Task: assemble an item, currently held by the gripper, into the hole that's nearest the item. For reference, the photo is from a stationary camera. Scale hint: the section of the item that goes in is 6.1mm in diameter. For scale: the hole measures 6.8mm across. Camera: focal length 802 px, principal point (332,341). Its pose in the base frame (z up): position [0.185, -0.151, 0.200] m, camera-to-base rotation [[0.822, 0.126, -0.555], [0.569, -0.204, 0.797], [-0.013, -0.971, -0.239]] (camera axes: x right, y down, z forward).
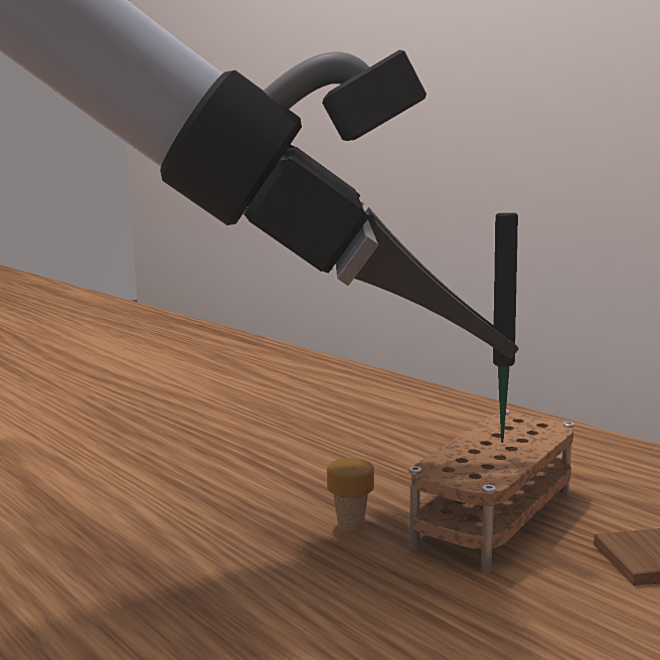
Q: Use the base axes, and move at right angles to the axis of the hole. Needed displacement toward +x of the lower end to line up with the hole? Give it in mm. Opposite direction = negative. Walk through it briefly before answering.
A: Move to the right ≈ -0.8 mm, along [0.93, 0.38, 0.00]
Move further from the camera ≈ 0.0 mm, along [-0.38, 0.93, 0.00]
x: -0.8 × 0.93 + 0.0 × -0.38 = -0.7 mm
Answer: -0.7
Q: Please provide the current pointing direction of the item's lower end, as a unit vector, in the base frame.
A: [0.04, -0.04, -1.00]
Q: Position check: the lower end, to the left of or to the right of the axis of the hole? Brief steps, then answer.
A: Lower end at (502,442), hole at (500,457)
Gap along the axis ≈ 8.4 mm
Pushed straight in, it lands at (501,457)
Its miss has a component of 1.6 px to the right
Scale that way ≈ 1.98 px/mm
Offset = 1.6 / 1.98 = 0.8 mm
Answer: Right
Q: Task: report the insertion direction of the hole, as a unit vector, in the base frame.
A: [0.00, 0.00, -1.00]
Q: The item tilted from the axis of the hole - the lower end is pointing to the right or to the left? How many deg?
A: 1° right
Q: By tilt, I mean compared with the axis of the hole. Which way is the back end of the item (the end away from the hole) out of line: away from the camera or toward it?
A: Away from the camera
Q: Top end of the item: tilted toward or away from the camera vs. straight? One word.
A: away
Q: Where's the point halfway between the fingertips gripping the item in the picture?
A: (511,349)
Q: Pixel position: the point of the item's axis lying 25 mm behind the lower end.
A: (503,395)
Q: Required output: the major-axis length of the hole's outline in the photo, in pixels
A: 13
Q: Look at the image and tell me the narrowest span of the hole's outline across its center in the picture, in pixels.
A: 5
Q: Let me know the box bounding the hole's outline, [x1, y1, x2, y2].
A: [493, 455, 506, 460]
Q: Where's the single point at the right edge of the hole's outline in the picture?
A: (506,457)
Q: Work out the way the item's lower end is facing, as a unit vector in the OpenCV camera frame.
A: [0.02, 0.98, 0.19]
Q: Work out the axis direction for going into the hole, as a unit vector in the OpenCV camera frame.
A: [0.01, 0.97, 0.24]
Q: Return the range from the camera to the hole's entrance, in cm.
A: 42.9 cm
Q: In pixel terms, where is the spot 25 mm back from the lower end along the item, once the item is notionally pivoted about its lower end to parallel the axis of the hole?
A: (504,396)
